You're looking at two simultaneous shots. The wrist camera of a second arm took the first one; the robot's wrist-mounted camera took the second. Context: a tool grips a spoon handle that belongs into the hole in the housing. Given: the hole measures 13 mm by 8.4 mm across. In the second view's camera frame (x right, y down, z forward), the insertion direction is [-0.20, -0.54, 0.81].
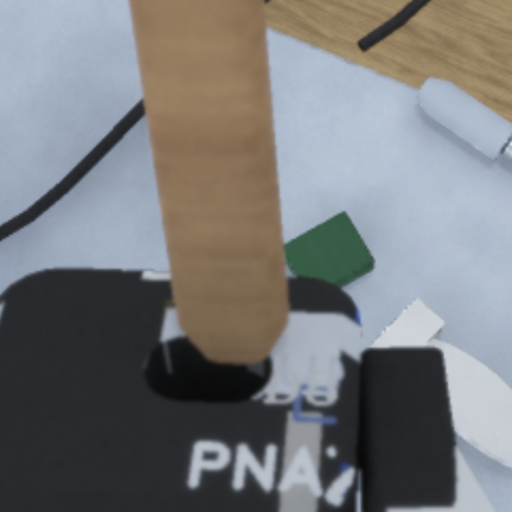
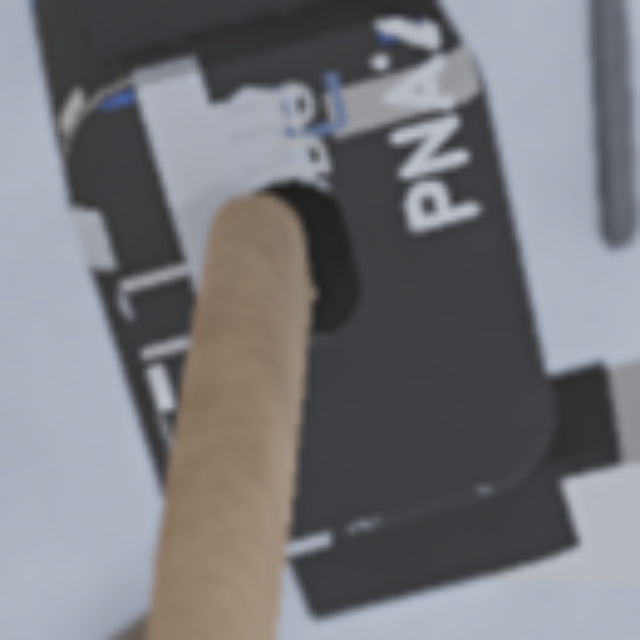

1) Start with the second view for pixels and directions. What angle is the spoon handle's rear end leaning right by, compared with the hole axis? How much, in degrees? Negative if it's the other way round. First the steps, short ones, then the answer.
Leading end at (264, 237)
30 mm back along its center line: (234, 459)
If it were straight, that would be at (326, 417)
The difference has a component of 101.0 px left
At about 15.72 px/mm, that's 101.0 / 15.72 = 6.4 mm
Its rear end leans asin(6.4 / 30) = 12° that way, so its leading end points right
Final answer: -12
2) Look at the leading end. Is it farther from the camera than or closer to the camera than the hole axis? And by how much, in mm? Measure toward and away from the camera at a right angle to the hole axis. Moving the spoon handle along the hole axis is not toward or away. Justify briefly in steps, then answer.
The second view: leading end at (264, 237), hole at (297, 261)
The first view: leading end at (237, 350), hole at (208, 368)
Let g be the gap along the axis, d the offset away from the second view's camera, and s the offset to the right in the second view
s ≈ -1.7 mm
In the second view it looks -2.4 mm out along the axis: 0.4 g + 0.92 d + 0.01 s = -2.4
In the first view it looks 1.4 mm out along the axis: 0.62 g + 0.12 d - 0.77 s = 1.4
Solving: g = 0.7 mm, d = -2.9 mm
Final answer: Closer, 2.9 mm
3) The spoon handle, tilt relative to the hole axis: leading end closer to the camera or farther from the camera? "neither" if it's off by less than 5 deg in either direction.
neither
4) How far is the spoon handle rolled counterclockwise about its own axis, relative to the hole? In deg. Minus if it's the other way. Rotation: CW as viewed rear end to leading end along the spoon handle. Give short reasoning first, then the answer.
Across its leading end, its midline runs from (237, 240) to (291, 235)
Matched to the hole, that would run from (238, 242) to (290, 233)
So it's rolled about 5° clockwise
Final answer: -5
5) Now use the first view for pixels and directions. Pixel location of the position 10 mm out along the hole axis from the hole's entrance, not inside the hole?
(199, 302)
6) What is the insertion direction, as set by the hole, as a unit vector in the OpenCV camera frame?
[0.01, 0.66, 0.75]
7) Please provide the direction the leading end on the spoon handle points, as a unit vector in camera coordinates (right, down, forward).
[0.05, 0.81, 0.59]
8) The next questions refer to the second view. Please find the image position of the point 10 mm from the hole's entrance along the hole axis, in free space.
(317, 316)
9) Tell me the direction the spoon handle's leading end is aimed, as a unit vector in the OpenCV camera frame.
[0.00, -0.63, 0.78]
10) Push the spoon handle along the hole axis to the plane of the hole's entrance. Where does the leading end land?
(263, 234)
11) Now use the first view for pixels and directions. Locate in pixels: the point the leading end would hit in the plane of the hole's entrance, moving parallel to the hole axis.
(237, 354)
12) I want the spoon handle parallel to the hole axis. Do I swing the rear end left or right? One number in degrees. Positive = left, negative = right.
0
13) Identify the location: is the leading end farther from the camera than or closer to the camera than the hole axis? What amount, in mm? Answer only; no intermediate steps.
Farther, 1.3 mm
